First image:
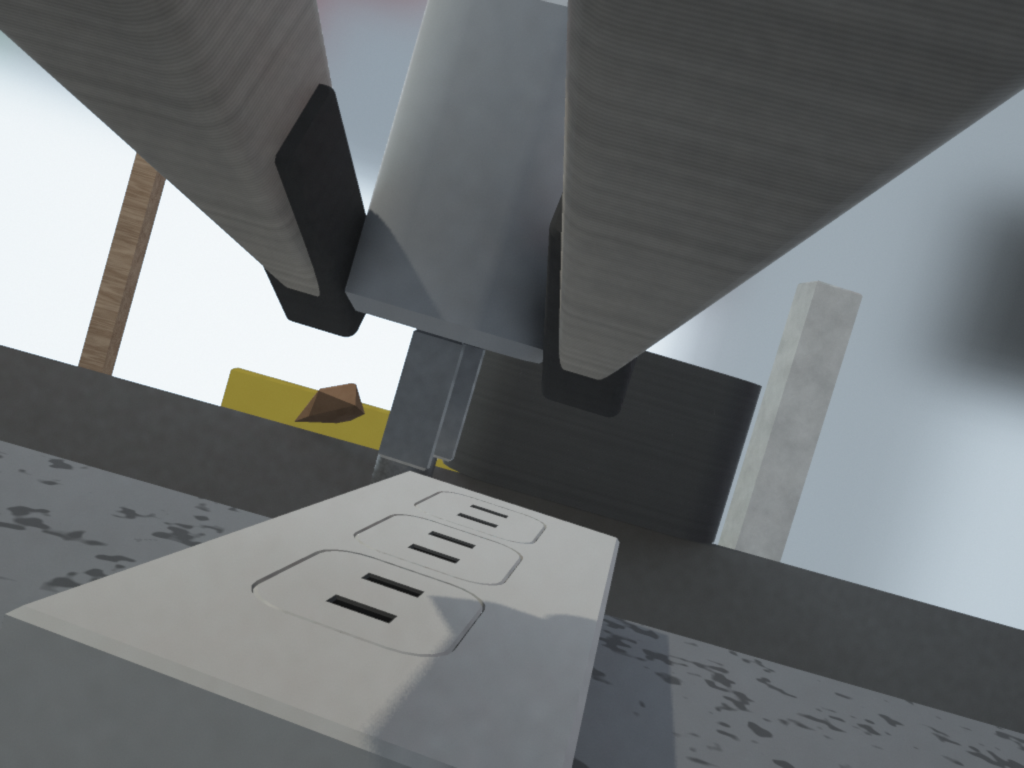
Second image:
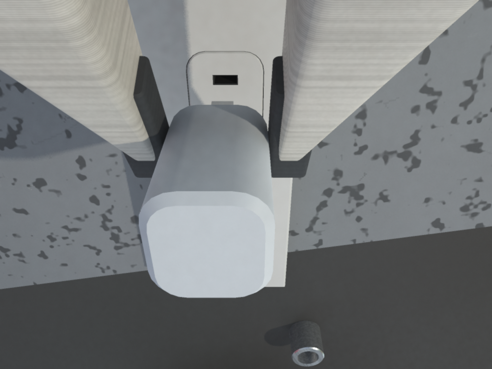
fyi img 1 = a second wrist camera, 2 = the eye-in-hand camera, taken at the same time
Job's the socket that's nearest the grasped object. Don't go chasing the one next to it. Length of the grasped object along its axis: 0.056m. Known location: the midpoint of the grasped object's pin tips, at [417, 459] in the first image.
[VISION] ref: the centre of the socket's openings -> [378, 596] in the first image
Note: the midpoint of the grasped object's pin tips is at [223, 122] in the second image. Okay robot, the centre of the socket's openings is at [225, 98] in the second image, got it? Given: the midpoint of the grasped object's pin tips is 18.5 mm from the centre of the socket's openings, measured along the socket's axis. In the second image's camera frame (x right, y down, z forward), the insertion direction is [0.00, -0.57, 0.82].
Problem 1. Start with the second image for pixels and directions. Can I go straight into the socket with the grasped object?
Yes. It's lined up and straight, so push it straight in.
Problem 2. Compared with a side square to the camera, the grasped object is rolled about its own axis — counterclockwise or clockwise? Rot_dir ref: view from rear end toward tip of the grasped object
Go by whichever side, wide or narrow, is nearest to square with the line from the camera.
Counterclockwise
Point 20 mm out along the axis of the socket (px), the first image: [421, 447]
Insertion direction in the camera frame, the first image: [-0.28, 0.96, 0.04]
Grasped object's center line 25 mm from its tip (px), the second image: [218, 167]
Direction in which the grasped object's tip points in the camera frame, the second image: [0.00, -0.57, 0.82]
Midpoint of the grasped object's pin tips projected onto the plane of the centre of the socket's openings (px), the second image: [226, 98]
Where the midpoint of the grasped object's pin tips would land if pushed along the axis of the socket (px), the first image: [377, 595]
